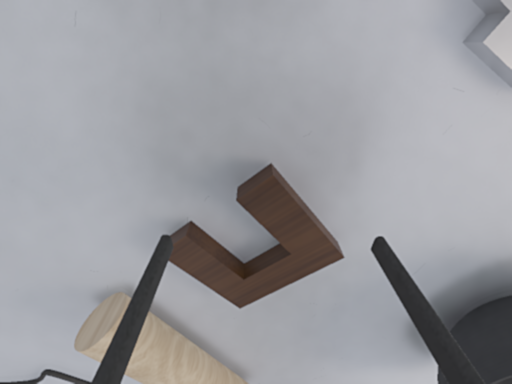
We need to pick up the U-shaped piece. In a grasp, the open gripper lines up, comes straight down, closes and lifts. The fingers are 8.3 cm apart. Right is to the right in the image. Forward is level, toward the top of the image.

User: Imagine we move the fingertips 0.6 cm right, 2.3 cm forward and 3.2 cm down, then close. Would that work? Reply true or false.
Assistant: false

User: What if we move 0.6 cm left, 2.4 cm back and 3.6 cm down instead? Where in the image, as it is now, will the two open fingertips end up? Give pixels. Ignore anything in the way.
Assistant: [188, 227] and [325, 228]

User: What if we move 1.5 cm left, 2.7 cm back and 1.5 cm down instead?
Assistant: [162, 259] and [318, 260]

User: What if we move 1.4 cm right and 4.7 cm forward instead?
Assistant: [189, 129] and [455, 134]

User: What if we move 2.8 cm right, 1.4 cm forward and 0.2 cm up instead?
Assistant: [239, 216] and [456, 218]

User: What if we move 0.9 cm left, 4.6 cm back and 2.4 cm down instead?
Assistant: [183, 267] and [319, 268]

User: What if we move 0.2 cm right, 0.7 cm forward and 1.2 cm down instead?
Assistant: [182, 209] and [368, 211]
